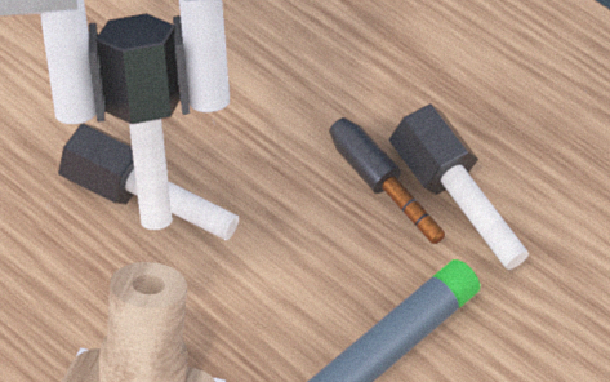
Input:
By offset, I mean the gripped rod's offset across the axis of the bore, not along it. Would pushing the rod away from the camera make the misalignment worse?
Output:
Yes

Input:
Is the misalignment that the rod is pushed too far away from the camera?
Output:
Yes

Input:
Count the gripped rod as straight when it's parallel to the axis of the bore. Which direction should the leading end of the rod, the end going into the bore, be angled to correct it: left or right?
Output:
left

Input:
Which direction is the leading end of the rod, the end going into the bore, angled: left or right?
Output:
right

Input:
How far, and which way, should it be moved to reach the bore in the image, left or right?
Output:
1.0 mm left

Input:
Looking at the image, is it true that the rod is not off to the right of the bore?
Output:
No

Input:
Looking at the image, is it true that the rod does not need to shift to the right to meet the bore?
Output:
Yes
